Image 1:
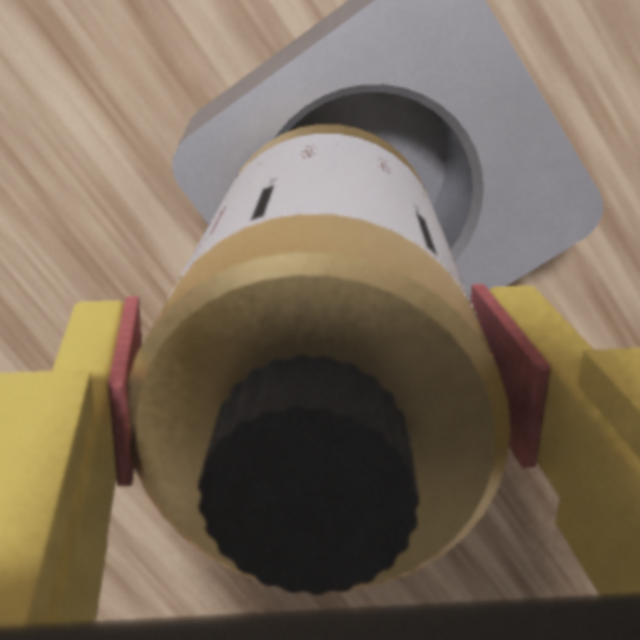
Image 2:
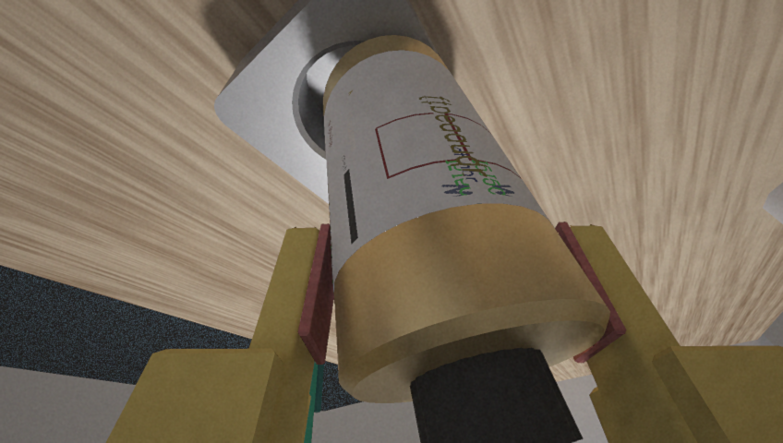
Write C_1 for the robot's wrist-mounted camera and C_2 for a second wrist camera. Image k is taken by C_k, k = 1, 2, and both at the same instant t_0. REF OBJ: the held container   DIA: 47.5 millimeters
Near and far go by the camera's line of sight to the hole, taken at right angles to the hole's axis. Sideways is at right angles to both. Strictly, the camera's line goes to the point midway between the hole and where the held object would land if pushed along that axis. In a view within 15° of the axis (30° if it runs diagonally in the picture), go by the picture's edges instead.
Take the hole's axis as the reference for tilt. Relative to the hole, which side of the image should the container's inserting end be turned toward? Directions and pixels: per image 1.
Left
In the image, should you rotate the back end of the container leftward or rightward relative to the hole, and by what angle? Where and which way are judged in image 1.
Rightward, 4.6°
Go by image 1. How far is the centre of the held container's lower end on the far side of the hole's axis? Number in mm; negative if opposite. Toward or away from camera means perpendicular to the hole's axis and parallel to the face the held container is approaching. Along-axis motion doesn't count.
+1.9
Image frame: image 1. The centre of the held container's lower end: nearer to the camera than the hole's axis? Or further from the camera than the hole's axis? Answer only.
further
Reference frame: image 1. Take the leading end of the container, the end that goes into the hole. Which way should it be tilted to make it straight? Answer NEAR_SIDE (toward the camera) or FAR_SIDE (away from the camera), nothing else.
NEAR_SIDE
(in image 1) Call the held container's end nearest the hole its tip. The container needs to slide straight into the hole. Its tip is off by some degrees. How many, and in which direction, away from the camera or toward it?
3.6 degrees, away from the camera.
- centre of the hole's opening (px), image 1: (368, 198)
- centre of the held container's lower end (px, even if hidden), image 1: (326, 224)
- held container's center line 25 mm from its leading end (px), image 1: (323, 259)
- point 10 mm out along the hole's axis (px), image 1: (374, 211)
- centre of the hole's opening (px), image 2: (362, 116)
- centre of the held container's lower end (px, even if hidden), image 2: (388, 104)
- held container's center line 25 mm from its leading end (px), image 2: (401, 144)
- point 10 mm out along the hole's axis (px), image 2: (362, 130)
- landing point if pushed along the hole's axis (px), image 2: (387, 101)
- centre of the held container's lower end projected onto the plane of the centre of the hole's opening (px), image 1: (325, 221)
